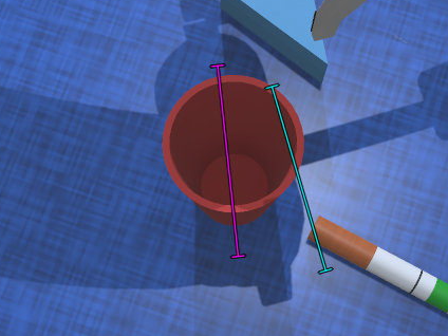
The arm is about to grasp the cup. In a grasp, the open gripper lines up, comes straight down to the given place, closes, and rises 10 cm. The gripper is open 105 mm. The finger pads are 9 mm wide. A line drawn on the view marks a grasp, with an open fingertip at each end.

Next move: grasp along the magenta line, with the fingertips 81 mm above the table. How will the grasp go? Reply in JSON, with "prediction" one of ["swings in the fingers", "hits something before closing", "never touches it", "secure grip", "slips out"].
{"prediction": "secure grip"}
